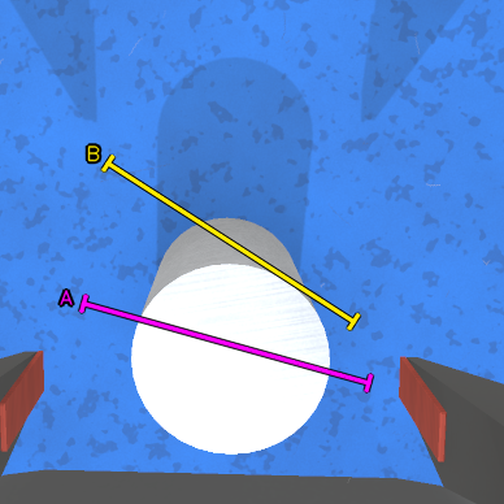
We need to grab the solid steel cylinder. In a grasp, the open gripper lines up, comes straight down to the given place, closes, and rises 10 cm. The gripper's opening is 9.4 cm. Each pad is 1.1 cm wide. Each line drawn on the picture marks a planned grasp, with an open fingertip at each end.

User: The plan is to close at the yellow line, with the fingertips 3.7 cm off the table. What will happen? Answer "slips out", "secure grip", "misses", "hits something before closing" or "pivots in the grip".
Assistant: slips out
